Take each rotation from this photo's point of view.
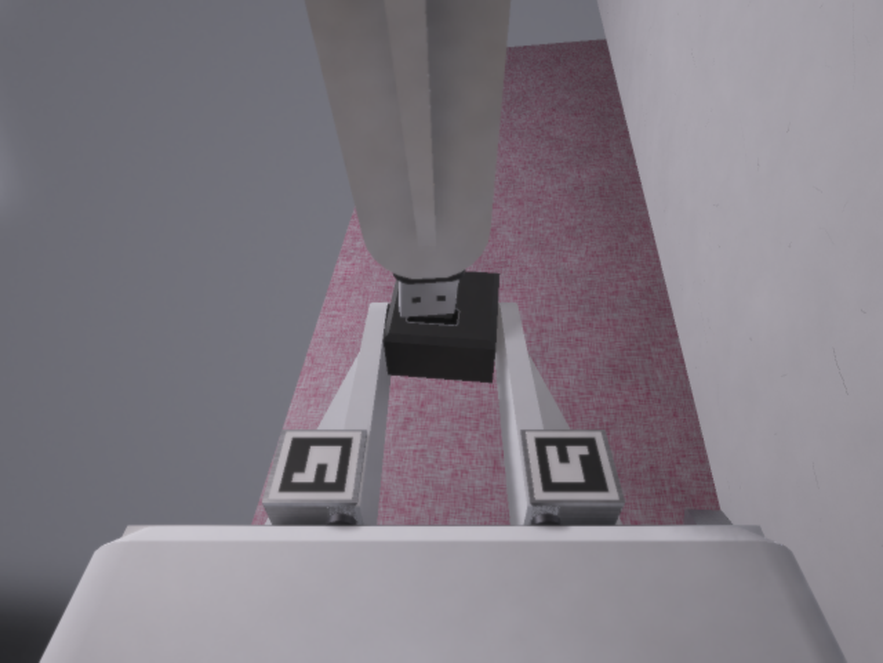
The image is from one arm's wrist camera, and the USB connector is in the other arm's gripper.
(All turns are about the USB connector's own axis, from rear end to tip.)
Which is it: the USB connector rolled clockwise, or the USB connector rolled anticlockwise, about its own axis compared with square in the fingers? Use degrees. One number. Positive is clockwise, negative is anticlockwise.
-6
